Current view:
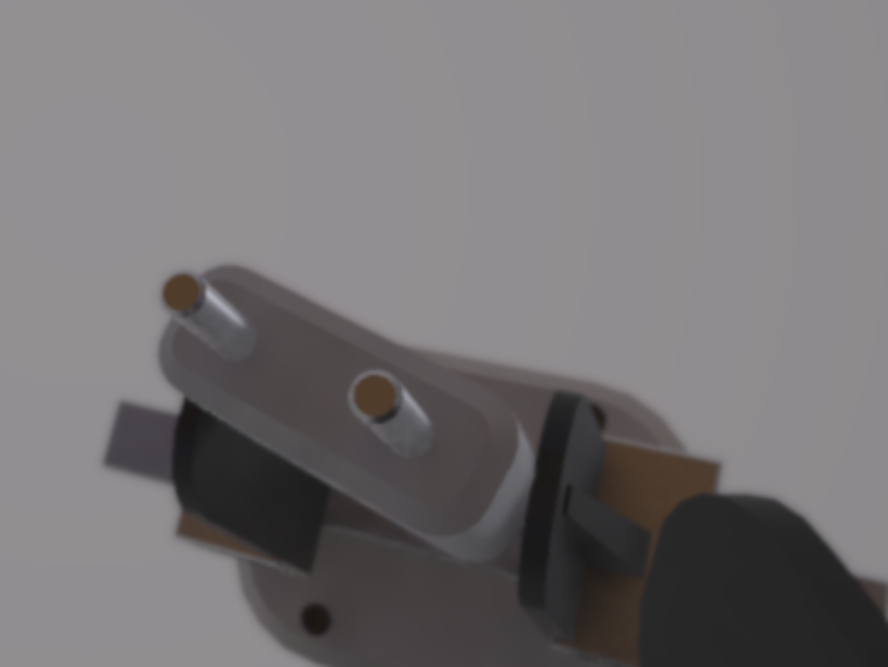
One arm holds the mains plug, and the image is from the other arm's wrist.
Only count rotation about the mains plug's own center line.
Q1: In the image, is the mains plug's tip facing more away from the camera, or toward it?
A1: Toward
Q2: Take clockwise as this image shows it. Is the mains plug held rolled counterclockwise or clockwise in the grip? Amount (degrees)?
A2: 16.1° clockwise
